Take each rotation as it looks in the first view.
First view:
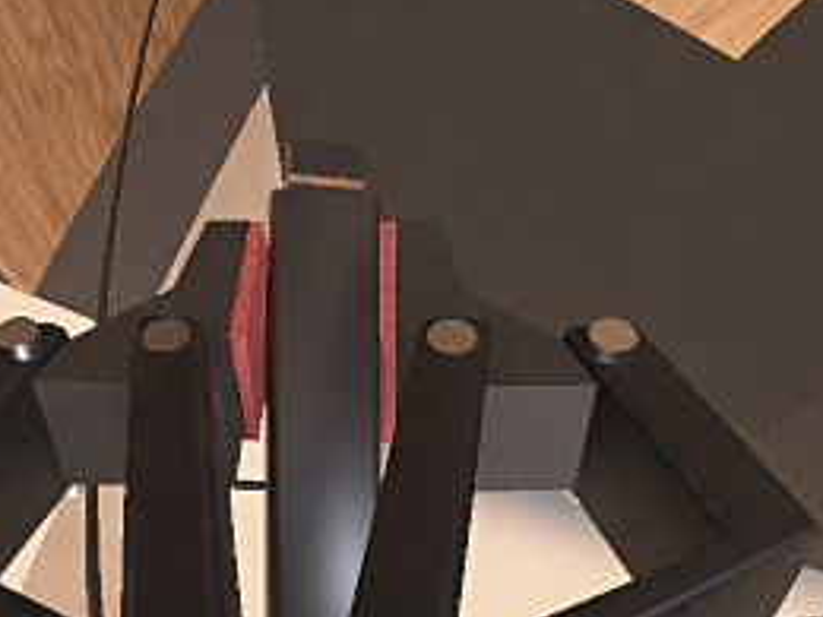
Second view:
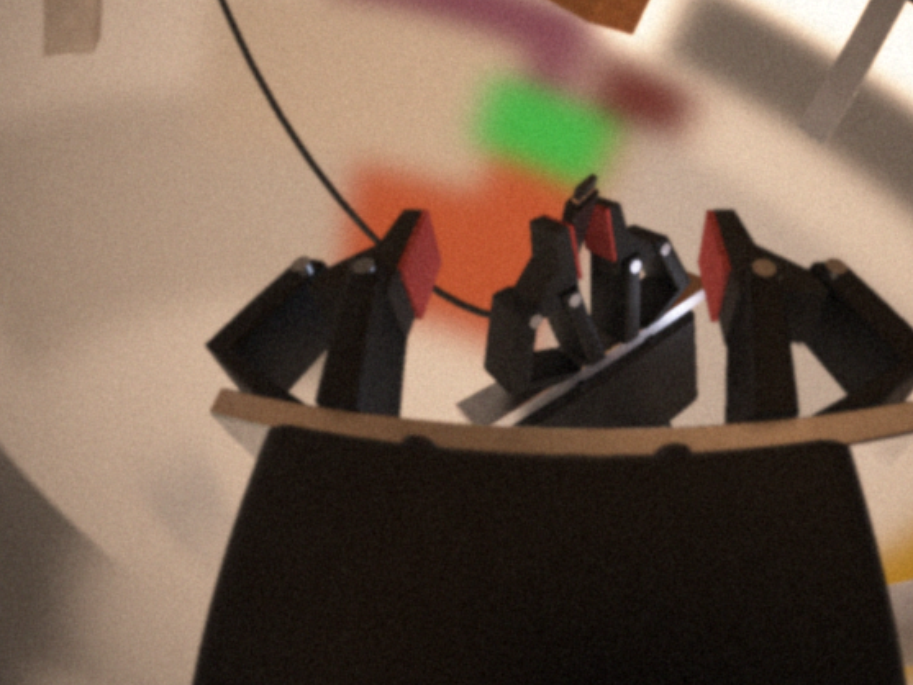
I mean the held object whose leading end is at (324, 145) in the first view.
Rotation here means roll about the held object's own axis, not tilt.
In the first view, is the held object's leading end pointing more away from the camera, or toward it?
Away
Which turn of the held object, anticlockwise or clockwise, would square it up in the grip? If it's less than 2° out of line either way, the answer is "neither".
Anticlockwise
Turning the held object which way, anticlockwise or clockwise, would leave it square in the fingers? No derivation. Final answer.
Anticlockwise
